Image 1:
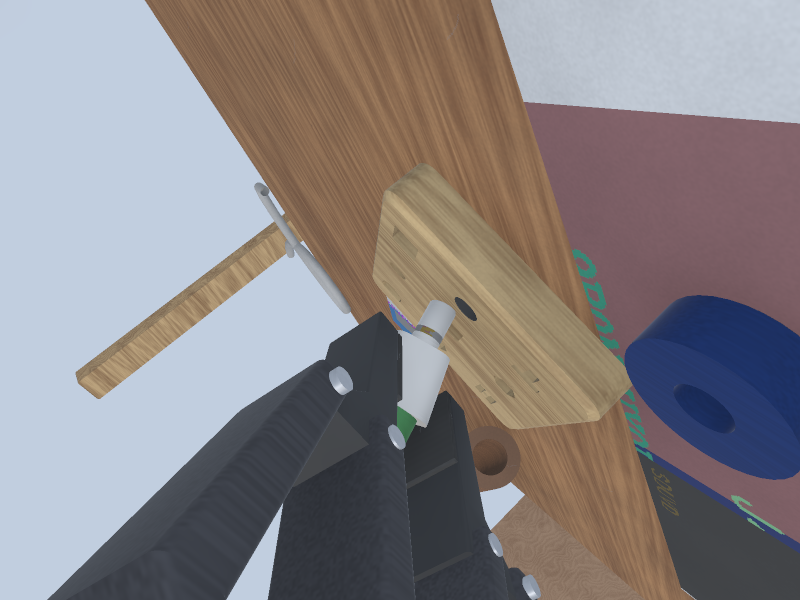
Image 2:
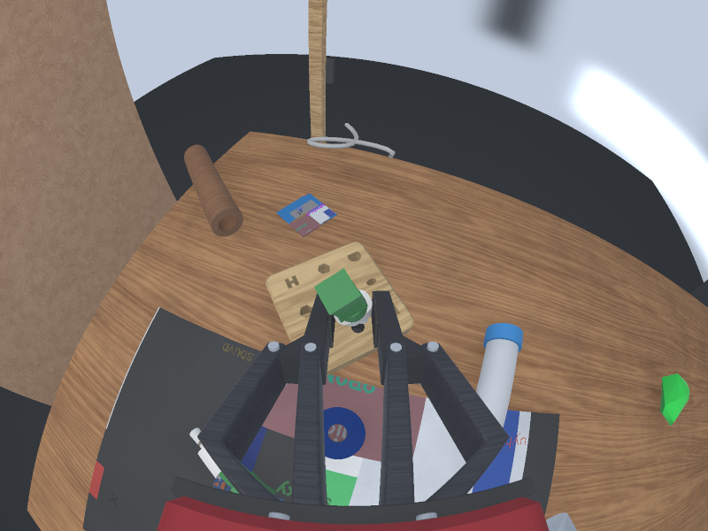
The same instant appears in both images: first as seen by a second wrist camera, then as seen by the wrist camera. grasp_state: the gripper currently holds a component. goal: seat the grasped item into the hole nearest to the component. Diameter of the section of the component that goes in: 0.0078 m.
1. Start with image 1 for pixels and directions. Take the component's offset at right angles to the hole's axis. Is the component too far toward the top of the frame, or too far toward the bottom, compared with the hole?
Too far toward the top

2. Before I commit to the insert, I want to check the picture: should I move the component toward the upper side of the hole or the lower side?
Move it toward the lower side in the picture.

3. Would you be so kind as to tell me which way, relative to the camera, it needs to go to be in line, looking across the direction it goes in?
Toward the camera

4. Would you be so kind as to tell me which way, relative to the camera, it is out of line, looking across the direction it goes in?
Away from the camera

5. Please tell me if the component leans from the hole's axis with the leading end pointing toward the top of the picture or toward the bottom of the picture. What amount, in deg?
Up, 19 degrees

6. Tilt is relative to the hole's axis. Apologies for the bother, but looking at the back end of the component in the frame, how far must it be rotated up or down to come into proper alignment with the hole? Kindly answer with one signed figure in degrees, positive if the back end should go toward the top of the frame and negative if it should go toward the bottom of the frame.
+19°
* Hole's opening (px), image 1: [465, 309]
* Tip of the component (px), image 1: [443, 307]
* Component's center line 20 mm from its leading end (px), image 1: [408, 370]
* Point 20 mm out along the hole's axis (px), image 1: [410, 358]
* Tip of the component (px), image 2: [362, 317]
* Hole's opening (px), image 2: [357, 326]
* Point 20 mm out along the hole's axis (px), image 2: [360, 313]
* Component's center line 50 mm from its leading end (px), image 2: [342, 297]
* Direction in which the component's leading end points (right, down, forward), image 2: [0.20, 0.36, 0.91]
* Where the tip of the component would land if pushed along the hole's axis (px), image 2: [361, 320]
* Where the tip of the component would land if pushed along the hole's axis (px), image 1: [452, 299]

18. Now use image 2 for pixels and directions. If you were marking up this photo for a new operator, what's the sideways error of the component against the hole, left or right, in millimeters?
Right, 1.6 mm

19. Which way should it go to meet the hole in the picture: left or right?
Left
